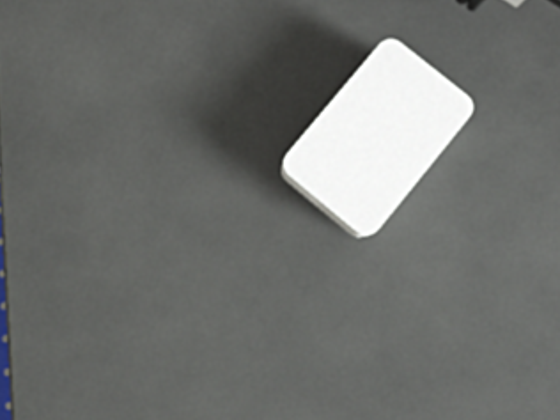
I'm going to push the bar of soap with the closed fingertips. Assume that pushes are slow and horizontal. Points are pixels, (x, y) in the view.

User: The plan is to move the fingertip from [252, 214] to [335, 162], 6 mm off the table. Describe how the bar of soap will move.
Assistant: It slides along with almost no turn.
